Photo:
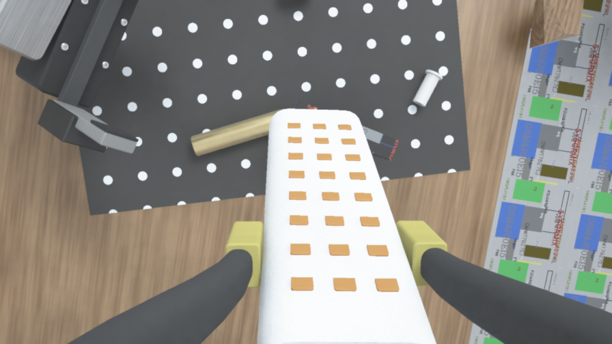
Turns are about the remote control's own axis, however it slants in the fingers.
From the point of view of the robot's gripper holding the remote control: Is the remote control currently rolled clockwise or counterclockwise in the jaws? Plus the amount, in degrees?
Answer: Clockwise, 2 deg
